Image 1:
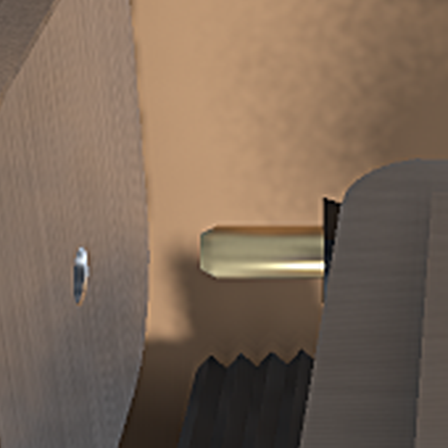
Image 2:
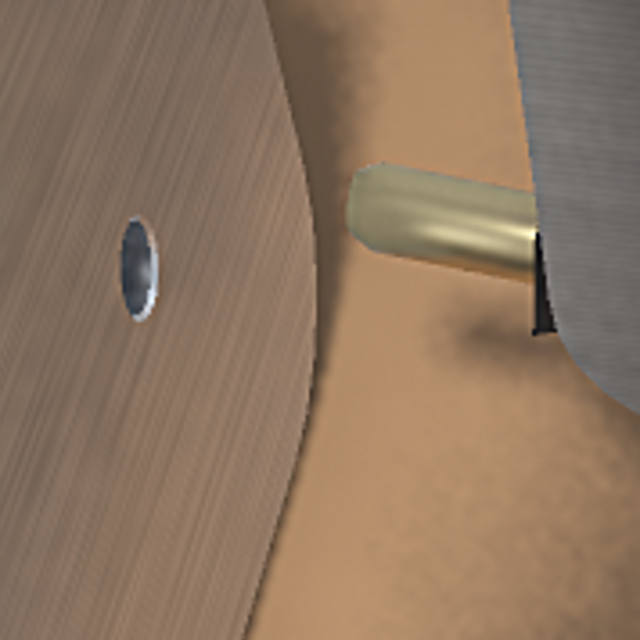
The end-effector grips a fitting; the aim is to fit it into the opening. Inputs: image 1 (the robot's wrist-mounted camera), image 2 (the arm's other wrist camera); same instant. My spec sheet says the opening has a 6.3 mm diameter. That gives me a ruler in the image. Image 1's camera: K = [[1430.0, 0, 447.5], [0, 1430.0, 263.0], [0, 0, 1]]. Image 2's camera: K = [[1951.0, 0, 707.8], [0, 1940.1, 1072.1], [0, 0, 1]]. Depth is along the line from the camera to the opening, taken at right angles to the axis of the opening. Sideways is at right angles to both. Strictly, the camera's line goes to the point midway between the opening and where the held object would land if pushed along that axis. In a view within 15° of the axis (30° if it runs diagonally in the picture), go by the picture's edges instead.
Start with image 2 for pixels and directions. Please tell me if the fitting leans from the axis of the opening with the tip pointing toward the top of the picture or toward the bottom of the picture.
up

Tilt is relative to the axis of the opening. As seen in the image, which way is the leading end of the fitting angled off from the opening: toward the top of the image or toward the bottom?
top

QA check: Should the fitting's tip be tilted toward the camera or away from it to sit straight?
The tip should be tilted 3.5° away from the camera.

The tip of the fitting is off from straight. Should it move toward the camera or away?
away

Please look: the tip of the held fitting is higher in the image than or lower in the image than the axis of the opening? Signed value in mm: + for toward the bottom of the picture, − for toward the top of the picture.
-6

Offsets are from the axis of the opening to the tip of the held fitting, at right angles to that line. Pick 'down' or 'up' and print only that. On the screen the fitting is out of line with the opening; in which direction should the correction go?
down
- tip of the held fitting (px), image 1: (201, 251)
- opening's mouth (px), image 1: (80, 276)
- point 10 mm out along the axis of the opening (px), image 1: (168, 280)
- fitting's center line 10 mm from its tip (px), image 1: (291, 251)
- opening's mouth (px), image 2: (139, 268)
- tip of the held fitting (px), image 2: (354, 202)
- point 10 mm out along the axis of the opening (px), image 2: (279, 285)
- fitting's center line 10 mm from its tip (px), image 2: (496, 231)
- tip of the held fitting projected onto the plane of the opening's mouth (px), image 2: (151, 178)
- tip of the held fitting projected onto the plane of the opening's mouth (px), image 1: (70, 246)
